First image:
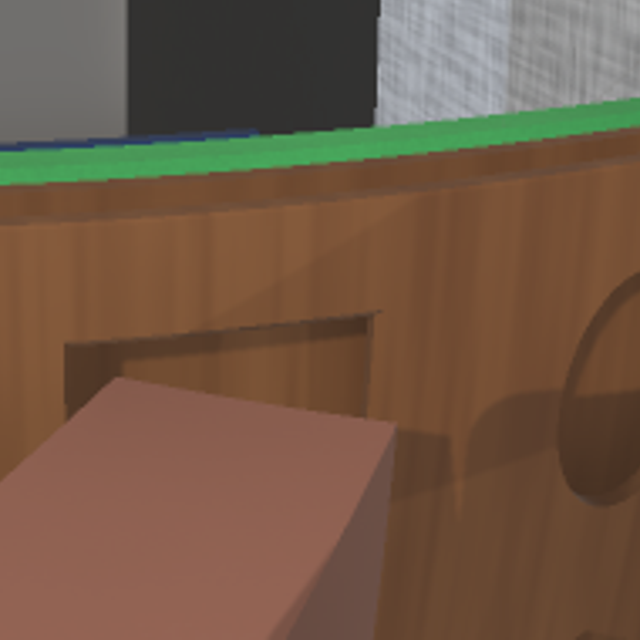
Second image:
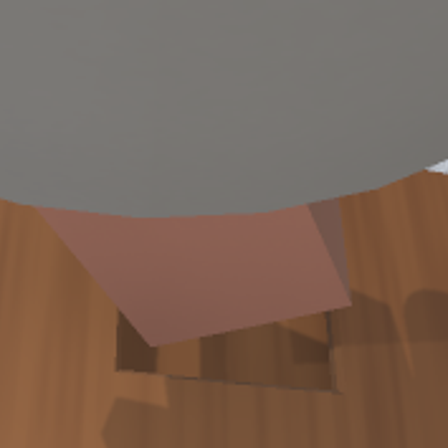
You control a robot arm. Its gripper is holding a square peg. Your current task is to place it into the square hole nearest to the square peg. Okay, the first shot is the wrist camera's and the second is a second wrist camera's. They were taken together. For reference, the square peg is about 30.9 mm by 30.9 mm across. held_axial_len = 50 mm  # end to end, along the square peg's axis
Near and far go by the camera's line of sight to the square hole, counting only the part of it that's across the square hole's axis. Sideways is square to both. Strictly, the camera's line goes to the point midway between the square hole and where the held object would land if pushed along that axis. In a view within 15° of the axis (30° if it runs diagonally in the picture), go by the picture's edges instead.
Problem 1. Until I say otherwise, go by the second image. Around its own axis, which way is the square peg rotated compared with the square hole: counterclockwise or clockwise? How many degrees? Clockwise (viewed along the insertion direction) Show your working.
Across its tip, its midline runs from (159, 265) to (338, 223)
Matched to the square hole, that would run from (159, 266) to (338, 223)
So it's rolled about 0°
=> 0°

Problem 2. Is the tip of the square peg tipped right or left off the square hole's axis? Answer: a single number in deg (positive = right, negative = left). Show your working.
Tip at (246, 245)
10 mm back along its center line: (224, 206)
If it were straight, that would be at (264, 206)
The difference has a component of 36.3 px left
At about 6.82 px/mm, that's 36.3 / 6.82 = 5.3 mm
Its tail end leans asin(5.3 / 10) = 32° that way, so its tip points right
=> 32
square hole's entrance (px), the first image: (225, 466)
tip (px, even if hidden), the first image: (247, 519)
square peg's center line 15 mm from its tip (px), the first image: (197, 591)
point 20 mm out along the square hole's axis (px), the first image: (273, 562)
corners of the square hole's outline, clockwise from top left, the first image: (72, 350), (377, 318), (357, 559), (77, 597)
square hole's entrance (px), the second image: (230, 283)
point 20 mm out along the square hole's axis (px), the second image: (264, 210)
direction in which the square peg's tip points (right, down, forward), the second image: [0.43, 0.52, 0.74]
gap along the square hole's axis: 11.1 mm
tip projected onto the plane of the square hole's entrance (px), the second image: (228, 283)
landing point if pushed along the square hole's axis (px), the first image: (222, 468)
